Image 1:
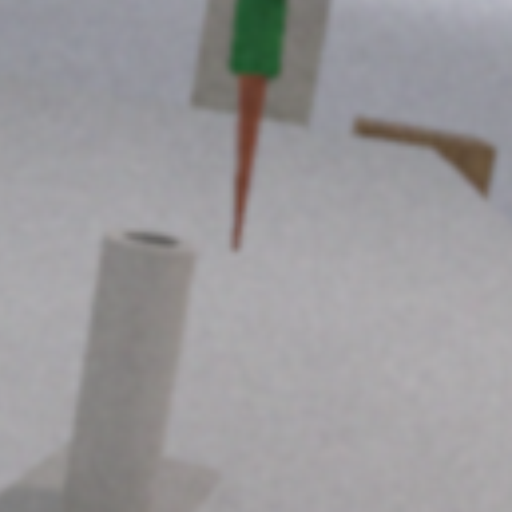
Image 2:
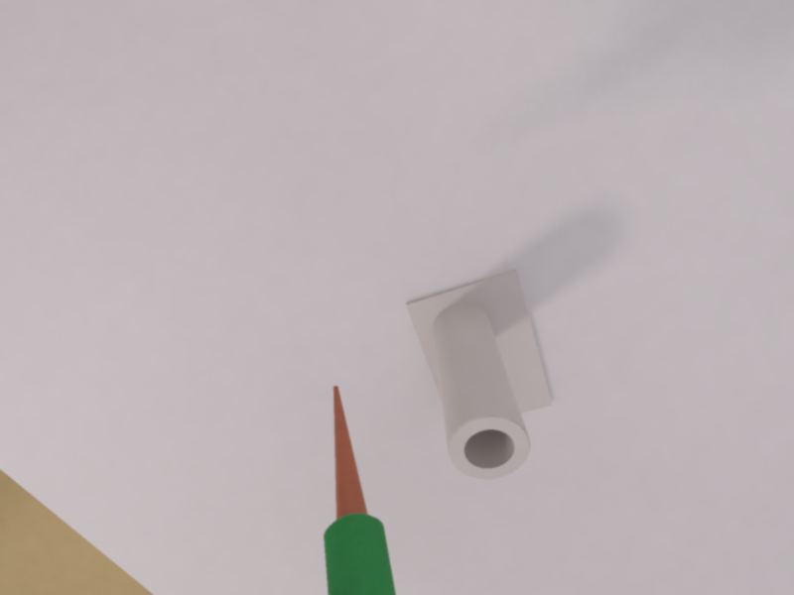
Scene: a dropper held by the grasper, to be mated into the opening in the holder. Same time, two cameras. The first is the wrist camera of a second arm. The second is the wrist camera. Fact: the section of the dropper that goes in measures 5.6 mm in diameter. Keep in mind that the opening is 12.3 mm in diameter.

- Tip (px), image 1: (235, 251)
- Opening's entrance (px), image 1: (151, 238)
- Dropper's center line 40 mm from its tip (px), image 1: (257, 38)
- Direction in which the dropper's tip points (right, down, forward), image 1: [-0.10, 0.99, -0.09]
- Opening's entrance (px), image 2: (489, 449)
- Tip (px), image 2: (335, 387)
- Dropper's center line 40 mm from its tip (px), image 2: (359, 571)
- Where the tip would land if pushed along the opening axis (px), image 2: (339, 367)
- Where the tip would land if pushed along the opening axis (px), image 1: (228, 291)

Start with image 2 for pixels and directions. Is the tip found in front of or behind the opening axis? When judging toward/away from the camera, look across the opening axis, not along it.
In front

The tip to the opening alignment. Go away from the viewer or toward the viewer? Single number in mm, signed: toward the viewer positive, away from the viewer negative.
-25.6

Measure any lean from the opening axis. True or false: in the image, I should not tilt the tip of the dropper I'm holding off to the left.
True

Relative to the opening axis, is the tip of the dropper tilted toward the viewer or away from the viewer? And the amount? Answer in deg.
Toward, 10°

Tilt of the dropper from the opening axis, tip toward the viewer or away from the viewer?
Toward
